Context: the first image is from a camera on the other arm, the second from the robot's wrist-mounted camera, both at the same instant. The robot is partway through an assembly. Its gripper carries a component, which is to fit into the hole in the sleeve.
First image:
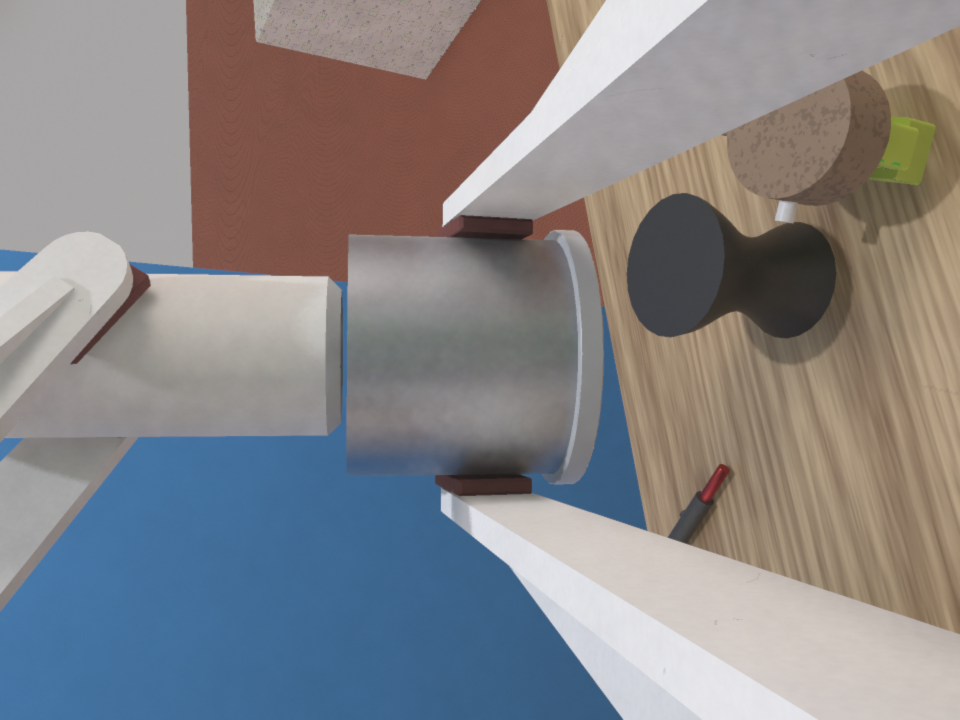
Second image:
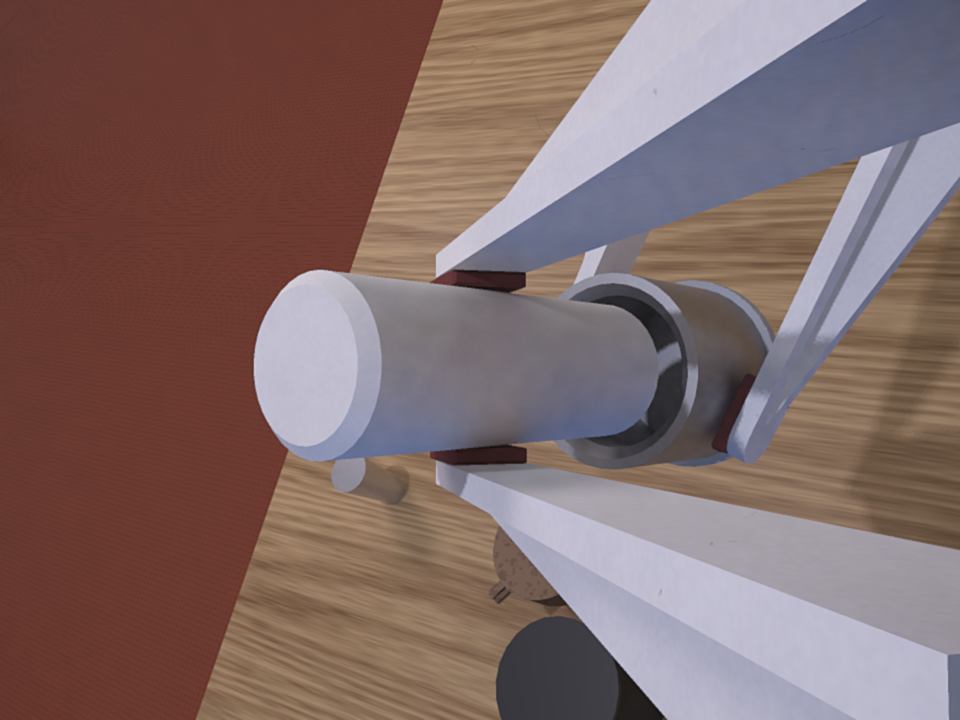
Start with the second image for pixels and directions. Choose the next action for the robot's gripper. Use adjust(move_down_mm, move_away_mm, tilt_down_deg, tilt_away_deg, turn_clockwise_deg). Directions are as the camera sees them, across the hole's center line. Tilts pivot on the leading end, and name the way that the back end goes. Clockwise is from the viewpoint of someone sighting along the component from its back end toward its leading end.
adjust(0.1, 0.2, 0, 0, 0)

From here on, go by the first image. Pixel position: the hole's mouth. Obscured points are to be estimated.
[347, 355]

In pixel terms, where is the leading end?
[341, 356]

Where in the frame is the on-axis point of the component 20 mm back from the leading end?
[199, 355]

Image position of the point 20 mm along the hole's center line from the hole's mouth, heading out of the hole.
[206, 354]

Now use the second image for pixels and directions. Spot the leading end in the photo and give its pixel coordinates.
[605, 370]

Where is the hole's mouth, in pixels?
[607, 371]

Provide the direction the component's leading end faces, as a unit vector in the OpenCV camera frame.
[0.64, 0.02, 0.77]

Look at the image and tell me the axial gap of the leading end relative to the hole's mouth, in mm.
1

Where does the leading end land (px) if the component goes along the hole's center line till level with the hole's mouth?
[608, 370]

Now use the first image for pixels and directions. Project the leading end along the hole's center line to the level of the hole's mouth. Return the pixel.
[347, 356]

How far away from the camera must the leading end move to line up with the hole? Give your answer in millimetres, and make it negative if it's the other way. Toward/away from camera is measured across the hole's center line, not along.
0
